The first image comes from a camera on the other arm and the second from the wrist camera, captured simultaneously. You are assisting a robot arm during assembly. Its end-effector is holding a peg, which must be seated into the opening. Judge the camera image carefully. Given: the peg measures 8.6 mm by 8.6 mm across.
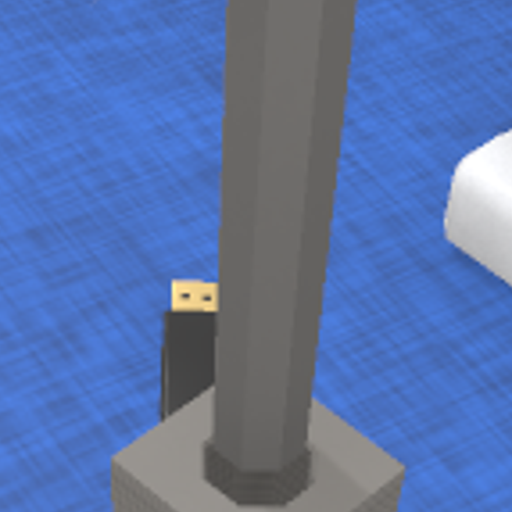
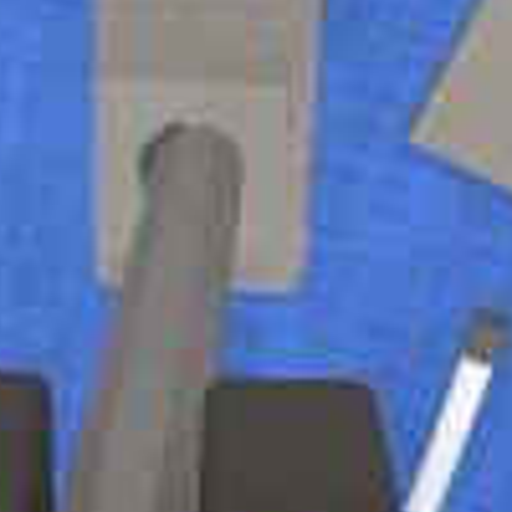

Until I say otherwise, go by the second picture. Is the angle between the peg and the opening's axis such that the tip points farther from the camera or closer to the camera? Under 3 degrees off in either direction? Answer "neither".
neither

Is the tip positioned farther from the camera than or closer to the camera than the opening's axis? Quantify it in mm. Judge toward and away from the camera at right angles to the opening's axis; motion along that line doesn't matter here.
1.6 mm closer

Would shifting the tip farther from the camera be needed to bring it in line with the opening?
yes

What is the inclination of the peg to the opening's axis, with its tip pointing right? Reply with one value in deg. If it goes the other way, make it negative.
2.1

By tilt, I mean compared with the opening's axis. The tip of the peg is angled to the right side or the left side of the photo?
It is angled to the right side.

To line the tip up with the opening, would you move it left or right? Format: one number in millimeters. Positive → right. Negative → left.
-1.2

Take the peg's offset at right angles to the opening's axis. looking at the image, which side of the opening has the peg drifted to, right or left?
right
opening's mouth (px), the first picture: [259, 462]
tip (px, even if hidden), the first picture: [259, 437]
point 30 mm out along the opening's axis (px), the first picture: [285, 197]
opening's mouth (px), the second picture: [188, 173]
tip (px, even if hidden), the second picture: [200, 164]
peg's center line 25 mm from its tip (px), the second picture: [179, 272]
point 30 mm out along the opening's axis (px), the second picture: [172, 304]
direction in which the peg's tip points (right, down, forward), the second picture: [0.07, -0.47, 0.88]
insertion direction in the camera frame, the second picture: [0.03, -0.46, 0.89]
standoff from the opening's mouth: 1.2 mm
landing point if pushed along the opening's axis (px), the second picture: [201, 160]
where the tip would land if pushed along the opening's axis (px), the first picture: [258, 446]

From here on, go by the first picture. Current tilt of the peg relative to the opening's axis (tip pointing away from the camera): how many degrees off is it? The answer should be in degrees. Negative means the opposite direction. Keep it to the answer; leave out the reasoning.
2.1

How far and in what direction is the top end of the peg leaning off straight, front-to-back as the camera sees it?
2.1° toward the camera
